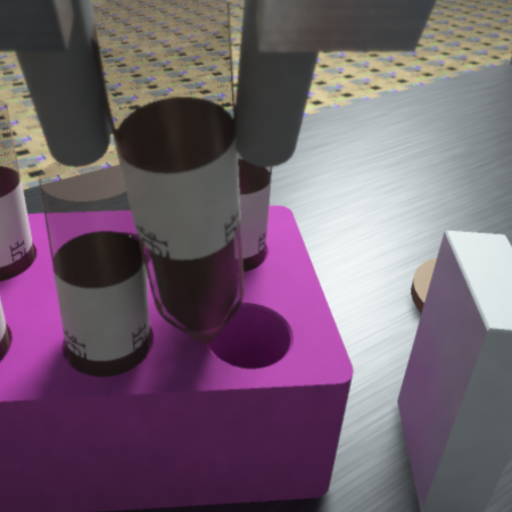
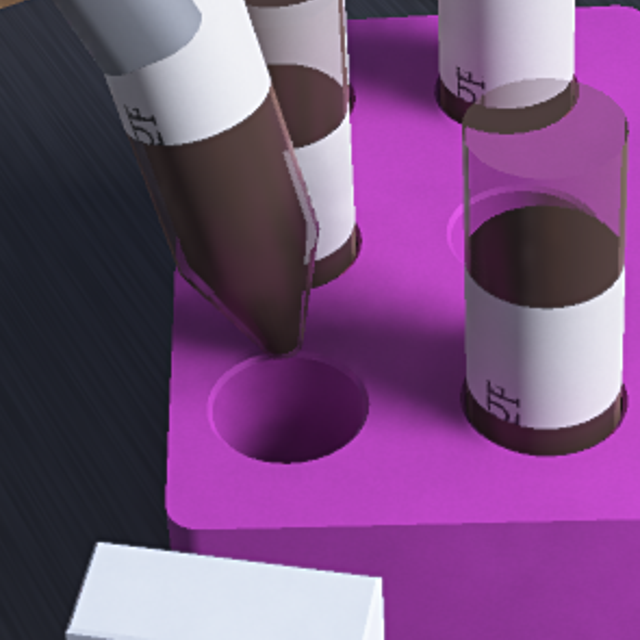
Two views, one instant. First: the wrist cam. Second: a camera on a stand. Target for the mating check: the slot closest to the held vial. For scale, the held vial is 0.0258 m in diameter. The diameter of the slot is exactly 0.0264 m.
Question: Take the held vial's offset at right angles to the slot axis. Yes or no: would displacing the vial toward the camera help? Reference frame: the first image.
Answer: No
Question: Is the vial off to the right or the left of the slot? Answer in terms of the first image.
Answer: It's off to the left.
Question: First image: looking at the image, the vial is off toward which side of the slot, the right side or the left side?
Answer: the left side
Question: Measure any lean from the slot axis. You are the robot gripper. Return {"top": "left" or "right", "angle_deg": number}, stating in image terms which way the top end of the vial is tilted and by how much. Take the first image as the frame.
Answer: {"top": "left", "angle_deg": 4}
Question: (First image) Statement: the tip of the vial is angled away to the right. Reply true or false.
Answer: true
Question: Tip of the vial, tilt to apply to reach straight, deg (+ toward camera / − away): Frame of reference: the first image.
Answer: 14°
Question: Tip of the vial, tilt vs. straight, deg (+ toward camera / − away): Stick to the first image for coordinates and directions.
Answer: -14°
